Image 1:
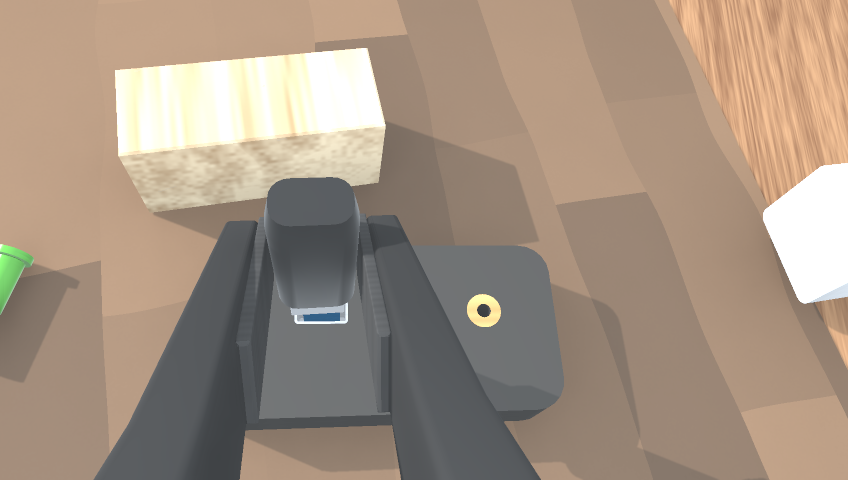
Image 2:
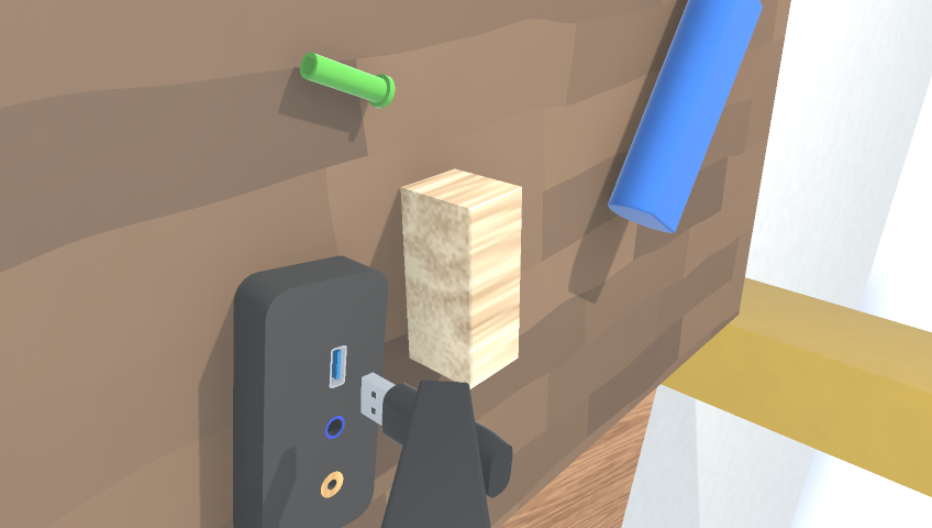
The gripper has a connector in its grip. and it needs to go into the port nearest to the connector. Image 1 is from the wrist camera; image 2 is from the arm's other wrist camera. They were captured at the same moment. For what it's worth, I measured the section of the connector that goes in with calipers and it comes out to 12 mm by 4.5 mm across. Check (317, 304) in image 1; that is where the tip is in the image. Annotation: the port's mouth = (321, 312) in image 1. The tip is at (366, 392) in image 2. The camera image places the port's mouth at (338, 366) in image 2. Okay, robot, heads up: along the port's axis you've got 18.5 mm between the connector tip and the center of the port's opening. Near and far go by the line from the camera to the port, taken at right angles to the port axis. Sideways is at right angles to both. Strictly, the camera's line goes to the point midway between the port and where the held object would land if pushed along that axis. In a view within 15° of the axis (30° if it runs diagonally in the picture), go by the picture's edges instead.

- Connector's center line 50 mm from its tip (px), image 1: (311, 203)
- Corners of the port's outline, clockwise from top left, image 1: (297, 303), (345, 303), (345, 321), (296, 321)
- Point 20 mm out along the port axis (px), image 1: (320, 284)
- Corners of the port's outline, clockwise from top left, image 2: (332, 350), (345, 346), (343, 382), (330, 386)
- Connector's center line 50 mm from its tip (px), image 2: (498, 470)
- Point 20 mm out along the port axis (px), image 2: (381, 391)
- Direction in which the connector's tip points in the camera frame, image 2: [-0.74, -0.27, 0.61]
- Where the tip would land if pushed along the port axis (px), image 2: (327, 369)
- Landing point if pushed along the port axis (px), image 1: (319, 328)

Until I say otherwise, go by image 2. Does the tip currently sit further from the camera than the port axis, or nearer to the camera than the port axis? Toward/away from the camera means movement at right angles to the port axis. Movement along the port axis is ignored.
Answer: Nearer

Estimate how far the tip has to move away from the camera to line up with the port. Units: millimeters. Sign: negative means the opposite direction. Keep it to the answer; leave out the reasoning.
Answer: 4

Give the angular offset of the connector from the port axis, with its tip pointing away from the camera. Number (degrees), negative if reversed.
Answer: 0

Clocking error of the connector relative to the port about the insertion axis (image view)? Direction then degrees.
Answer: CCW 3 deg

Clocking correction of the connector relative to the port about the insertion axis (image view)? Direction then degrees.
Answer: CW 3 deg
